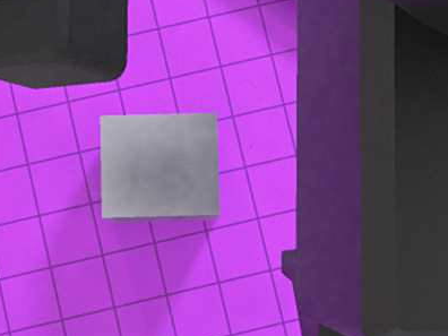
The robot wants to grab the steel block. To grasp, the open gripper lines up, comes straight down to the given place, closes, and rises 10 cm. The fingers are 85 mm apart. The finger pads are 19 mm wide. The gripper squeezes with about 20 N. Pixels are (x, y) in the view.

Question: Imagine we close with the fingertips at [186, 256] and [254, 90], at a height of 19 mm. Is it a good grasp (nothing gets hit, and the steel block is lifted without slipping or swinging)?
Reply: No.
